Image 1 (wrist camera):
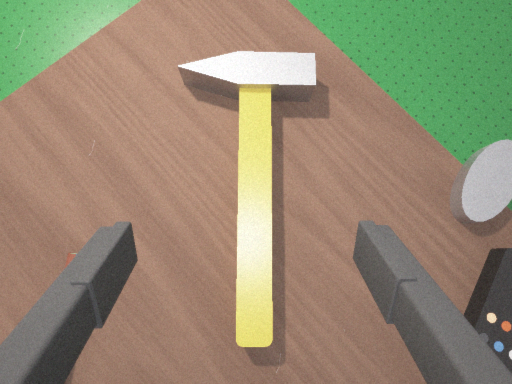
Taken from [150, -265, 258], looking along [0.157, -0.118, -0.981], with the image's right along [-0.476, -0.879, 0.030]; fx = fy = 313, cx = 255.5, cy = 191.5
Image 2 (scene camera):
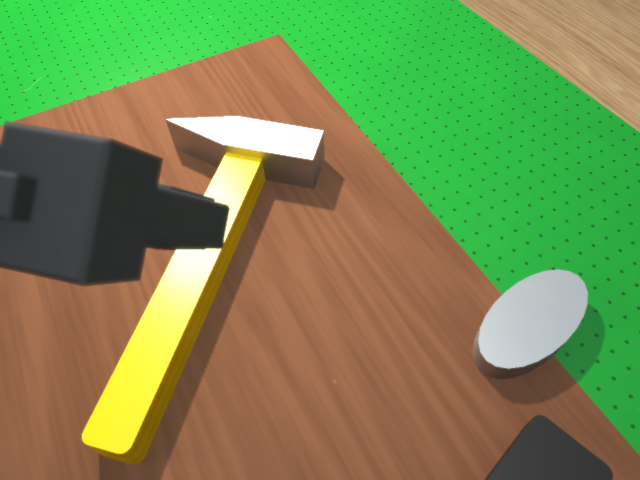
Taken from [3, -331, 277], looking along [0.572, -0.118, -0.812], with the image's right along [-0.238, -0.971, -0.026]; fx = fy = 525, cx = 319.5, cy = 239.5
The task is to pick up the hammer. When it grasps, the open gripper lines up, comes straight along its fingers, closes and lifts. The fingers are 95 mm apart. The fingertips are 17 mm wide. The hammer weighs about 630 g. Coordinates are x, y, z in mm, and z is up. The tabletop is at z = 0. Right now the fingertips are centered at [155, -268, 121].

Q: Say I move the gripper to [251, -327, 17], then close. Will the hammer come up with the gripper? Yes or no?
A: Yes

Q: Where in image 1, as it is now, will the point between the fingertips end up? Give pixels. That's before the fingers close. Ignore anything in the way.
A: [255, 109]

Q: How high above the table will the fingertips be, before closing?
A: 17 mm

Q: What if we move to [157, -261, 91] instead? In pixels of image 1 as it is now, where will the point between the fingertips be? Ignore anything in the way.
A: [233, 247]

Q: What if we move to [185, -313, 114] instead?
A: [298, 141]

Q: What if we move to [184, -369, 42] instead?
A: [348, 143]

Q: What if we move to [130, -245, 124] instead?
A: [225, 323]

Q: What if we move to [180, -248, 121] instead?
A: [179, 211]

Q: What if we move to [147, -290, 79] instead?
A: [287, 238]

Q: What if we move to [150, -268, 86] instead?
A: [251, 252]

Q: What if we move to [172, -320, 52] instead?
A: [302, 186]
